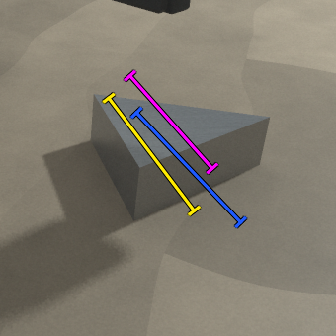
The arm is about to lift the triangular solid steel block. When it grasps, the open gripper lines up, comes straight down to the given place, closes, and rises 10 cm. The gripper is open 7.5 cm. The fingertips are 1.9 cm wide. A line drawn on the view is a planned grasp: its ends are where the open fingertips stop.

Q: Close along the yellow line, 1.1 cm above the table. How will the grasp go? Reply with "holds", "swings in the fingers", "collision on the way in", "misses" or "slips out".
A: holds
